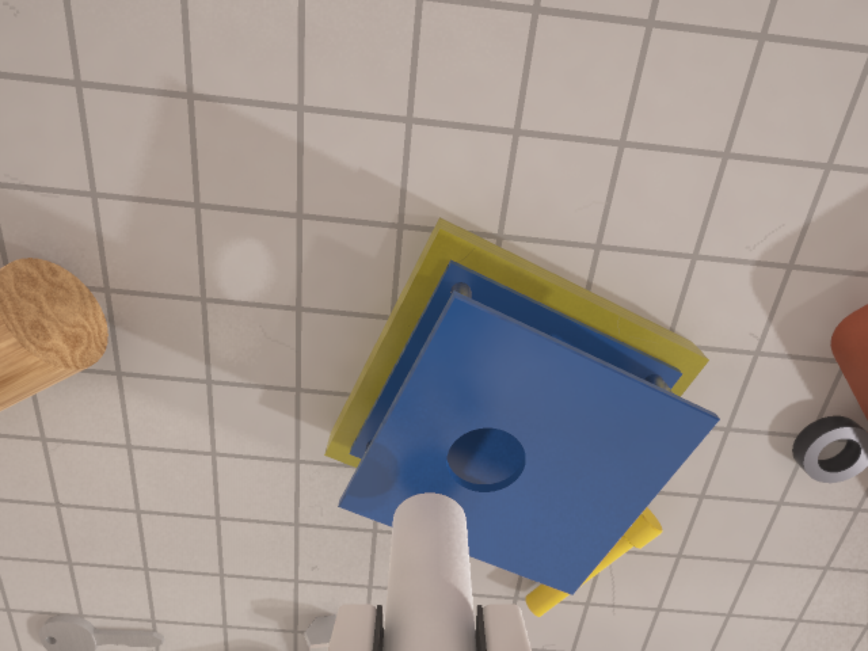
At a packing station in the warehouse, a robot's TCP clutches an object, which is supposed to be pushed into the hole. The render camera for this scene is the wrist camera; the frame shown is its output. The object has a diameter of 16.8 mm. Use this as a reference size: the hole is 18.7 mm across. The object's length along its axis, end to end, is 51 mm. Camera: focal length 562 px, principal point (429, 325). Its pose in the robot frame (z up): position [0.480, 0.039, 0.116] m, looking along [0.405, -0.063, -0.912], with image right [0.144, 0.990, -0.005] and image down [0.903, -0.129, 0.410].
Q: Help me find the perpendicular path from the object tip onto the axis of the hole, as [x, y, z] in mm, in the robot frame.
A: [-8.9, 14.7, 0.0]
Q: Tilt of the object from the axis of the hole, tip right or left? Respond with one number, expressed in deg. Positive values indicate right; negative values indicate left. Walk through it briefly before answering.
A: Tip at (429, 521)
20 mm back along its center line: (429, 595)
If it were straight, that would be at (429, 595)
The difference has a component of 0.5 px right
At about 5.04 px/mm, that's 0.5 / 5.04 = 0.1 mm
Its rear end leans asin(0.1 / 20) = 0° that way
Answer: 0
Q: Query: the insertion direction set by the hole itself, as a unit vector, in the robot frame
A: [0.00, 0.00, -1.00]
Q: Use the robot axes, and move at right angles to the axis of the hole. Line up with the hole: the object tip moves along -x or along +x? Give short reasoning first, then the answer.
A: Move right ≈ 14.0 mm, along [0.07, 1.00, 0.00]
Move farther from the camera ≈ -9.9 mm, along [1.00, -0.07, 0.00]
x: 14.0 × 0.07 + -9.9 × 1.0 = -8.9 mm
Answer: -x
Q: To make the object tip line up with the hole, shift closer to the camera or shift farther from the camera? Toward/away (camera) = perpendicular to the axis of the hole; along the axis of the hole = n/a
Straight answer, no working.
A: closer
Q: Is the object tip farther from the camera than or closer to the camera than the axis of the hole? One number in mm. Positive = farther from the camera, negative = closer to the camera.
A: 9.9
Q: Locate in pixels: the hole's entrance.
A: (486, 461)
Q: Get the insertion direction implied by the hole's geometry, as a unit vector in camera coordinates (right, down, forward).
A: [0.00, -0.41, 0.91]
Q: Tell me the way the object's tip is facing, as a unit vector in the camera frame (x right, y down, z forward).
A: [0.00, -0.41, 0.91]
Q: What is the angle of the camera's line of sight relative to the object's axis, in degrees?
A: 43°
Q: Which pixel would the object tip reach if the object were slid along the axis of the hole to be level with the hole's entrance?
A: (429, 497)
